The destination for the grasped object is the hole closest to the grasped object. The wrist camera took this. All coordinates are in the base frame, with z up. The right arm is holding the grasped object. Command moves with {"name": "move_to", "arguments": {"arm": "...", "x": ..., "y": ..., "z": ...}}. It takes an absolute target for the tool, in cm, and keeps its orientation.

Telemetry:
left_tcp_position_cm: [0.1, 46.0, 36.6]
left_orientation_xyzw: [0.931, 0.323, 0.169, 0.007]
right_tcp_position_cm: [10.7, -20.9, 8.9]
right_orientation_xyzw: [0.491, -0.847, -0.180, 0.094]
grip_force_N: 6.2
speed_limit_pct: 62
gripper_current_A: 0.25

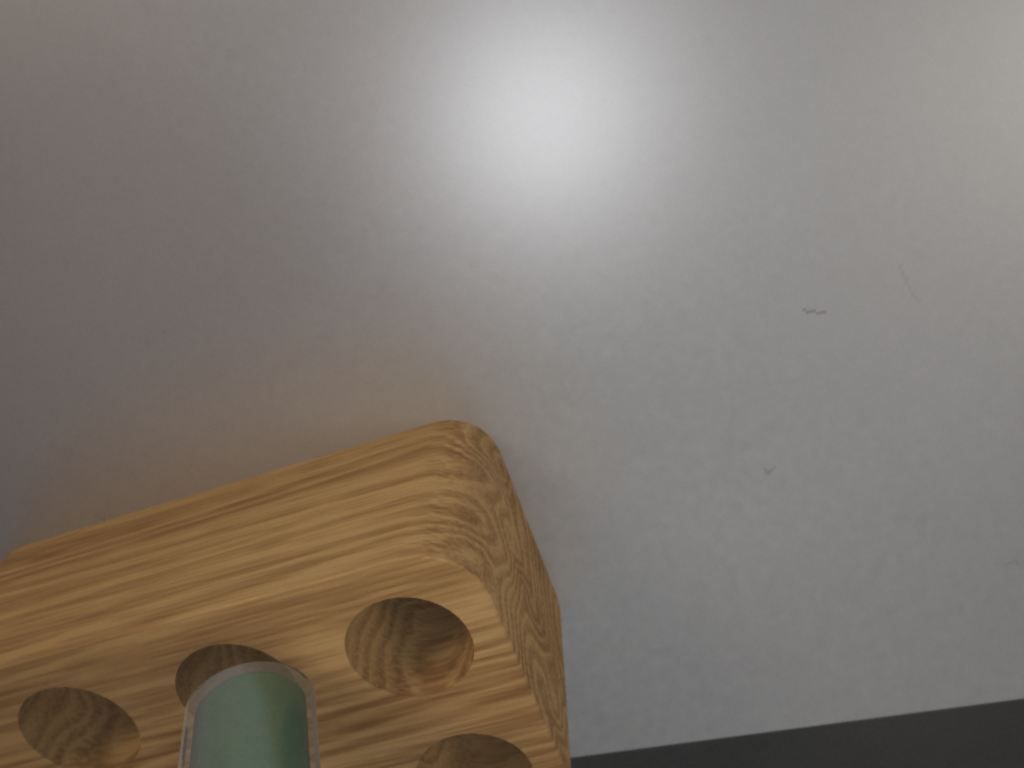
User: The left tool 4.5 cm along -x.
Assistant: {"name": "move_to", "arguments": {"arm": "left", "x": -4.4, "y": 46.0, "z": 36.6}}
